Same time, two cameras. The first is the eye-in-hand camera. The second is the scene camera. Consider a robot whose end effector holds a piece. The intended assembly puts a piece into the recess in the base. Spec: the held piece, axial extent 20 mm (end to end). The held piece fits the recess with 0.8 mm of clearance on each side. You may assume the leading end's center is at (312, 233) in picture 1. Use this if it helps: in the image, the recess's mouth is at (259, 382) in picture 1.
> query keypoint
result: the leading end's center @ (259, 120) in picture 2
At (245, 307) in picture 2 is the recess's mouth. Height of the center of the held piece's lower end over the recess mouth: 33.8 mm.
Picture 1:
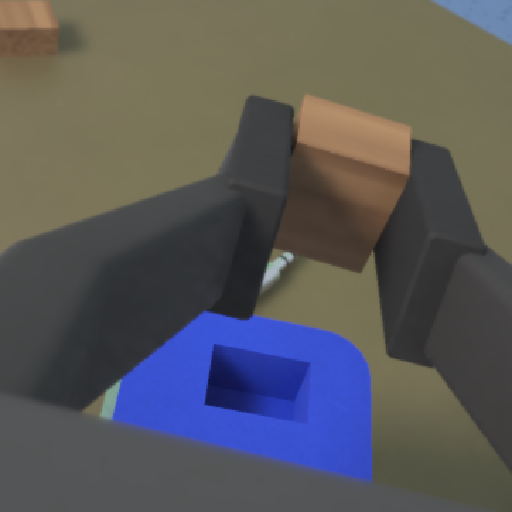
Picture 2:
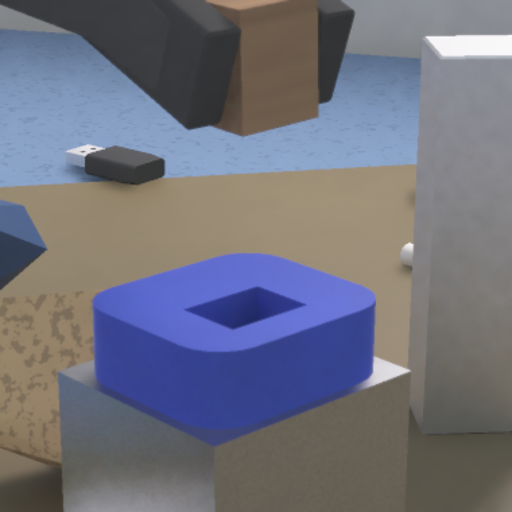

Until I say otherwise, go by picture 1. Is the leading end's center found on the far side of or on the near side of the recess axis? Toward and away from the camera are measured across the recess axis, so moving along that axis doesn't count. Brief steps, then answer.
Picture 1: leading end at (312, 233), recess at (259, 382)
Picture 2: leading end at (259, 120), recess at (245, 307)
Let g be the gap along the axis, d the offset away from picture 1's camera, and s the offset to the right in picture 1
s ≈ -0.5 mm
In picture 1 it looks 23.3 mm out along the axis: 0.61 g + 0.79 d = 23.3
In picture 2 it looks 30.6 mm out along the axis: 0.94 g - 0.31 d - 0.18 s = 30.6
Solving: g = 33.6 mm, d = 3.5 mm
Answer: Far side
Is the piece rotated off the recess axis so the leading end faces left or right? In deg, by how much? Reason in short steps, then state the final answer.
Leading end at (312, 233)
20 mm back along its center line: (355, 135)
If it were straight, that would be at (350, 133)
The difference has a component of 5.8 px right
At about 7.23 px/mm, that's 5.8 / 7.23 = 0.8 mm
Its top leans asin(0.8 / 20) = 2° that way, so its leading end points left
Answer: 2 deg left
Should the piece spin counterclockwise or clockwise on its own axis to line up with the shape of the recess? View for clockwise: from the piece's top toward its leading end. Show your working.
Across its leading end, its midline runs from (262, 218) to (362, 247)
Matched to the recess, that would run from (262, 220) to (362, 245)
So it's rolled about 3° clockwise
Answer: Counterclockwise
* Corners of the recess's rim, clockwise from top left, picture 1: (213, 343), (310, 362), (307, 424), (204, 404)
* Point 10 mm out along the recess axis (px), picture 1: (273, 346)
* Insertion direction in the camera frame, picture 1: [-0.26, 0.74, 0.62]
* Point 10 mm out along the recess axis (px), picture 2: (245, 252)
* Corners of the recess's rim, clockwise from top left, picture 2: (183, 309), (257, 286), (307, 304), (232, 329)
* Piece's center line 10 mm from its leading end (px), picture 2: (257, 60)
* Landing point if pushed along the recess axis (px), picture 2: (258, 312)
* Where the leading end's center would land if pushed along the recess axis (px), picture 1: (262, 367)
